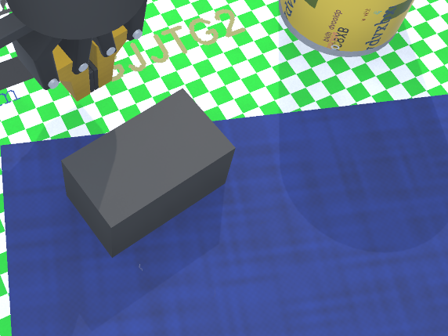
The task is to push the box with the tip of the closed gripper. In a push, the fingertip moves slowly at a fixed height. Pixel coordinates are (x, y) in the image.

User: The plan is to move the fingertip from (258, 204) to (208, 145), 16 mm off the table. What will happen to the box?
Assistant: It slides, and turns counterclockwise by about 30° (seen from above).
